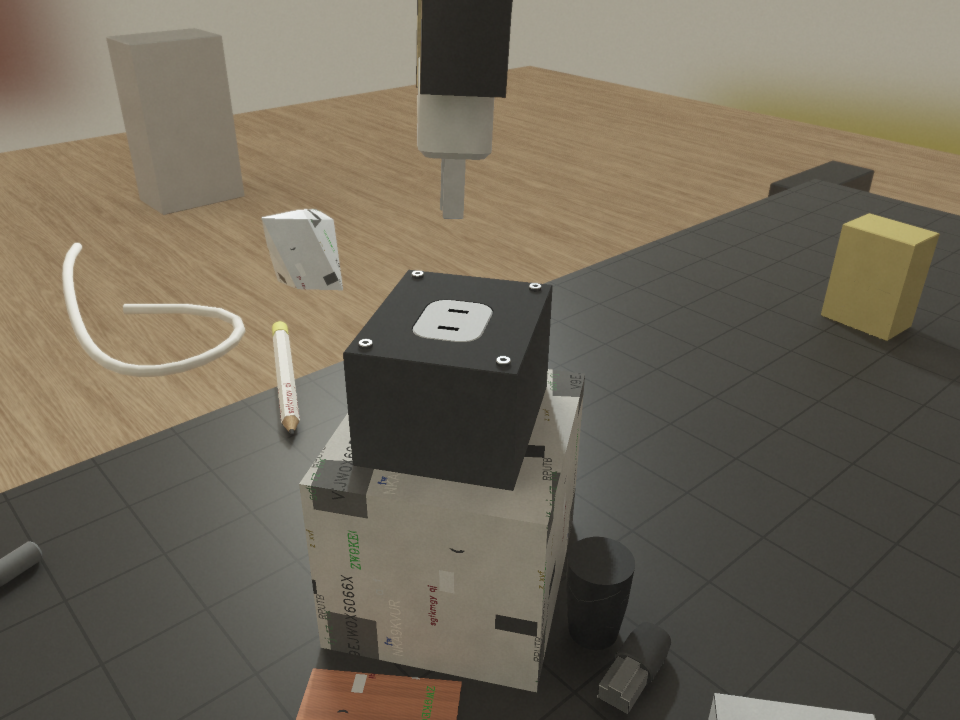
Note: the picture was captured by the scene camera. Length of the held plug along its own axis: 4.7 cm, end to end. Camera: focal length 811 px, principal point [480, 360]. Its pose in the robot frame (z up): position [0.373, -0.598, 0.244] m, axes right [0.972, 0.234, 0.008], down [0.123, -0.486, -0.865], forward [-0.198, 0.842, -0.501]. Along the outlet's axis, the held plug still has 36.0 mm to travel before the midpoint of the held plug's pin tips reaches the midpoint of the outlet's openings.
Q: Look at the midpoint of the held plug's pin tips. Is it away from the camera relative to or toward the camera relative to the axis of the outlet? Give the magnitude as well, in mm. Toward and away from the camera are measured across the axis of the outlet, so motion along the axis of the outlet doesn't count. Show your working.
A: Leading end at [451, 214], outlet at [453, 319]
Gap along the axis ≈ 36.0 mm
Pushed straight in, it lands at [452, 317]
Its miss has a component of 1.9 px away from the camera
Scale that way ≈ 1.37 px/mm
Offset = 1.9 / 1.37 = 1.4 mm
So: away, 1.4 mm
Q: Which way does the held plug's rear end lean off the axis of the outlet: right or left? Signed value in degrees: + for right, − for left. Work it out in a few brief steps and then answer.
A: Leading end at [451, 214]
30 mm back along its center line: [454, 114]
If it were straight, that would be at [450, 116]
The difference has a component of 4.5 px right
At about 3.39 px/mm, that's 4.5 / 3.39 = 1.3 mm
Its rear end leans asin(1.3 / 30) = 2° that way, so its leading end points left
So: 2
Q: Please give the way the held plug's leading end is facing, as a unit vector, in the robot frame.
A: [0.00, -0.16, -0.99]
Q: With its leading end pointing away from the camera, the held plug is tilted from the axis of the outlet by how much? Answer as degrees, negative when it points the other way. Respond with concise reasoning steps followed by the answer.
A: If it were straight, the held plug would be seen about 70° from end-on
It's seen about 79° from end-on
Its rear end leans 79 - 70 = 9° away from the camera, so its leading end points toward the camera
So: -9
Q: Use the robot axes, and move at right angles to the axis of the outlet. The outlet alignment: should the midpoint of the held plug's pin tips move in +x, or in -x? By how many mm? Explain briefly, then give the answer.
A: Move right ≈ 0.3 mm, along [0.96, 0.27, 0.00]
Move away from the camera ≈ -1.4 mm, along [-0.27, 0.96, 0.00]
x: 0.3 × 0.96 + -1.4 × -0.27 = 0.7 mm
So: +x, 0.7 mm
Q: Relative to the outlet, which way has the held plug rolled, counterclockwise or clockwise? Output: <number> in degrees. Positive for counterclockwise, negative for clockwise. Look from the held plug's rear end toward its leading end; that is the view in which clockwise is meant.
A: 19
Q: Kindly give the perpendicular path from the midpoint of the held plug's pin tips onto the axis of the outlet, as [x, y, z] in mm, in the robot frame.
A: [0.7, -1.3, 0.0]
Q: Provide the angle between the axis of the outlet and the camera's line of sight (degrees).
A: 63°
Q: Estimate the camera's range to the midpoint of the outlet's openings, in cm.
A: 27.0 cm
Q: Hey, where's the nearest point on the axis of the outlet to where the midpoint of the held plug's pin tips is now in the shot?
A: [452, 216]
